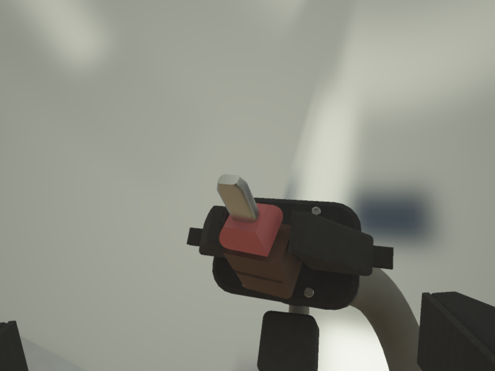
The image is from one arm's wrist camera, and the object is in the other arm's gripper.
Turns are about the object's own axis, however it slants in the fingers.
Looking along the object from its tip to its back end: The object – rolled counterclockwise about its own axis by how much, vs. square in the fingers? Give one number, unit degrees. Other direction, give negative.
-7

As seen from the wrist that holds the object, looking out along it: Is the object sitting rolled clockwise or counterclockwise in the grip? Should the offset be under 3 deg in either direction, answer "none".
counterclockwise

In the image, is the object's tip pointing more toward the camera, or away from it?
toward

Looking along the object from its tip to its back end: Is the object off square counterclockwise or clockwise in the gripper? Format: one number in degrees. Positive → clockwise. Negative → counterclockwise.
+7

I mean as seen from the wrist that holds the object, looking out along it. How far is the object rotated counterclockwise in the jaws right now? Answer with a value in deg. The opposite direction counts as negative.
+7
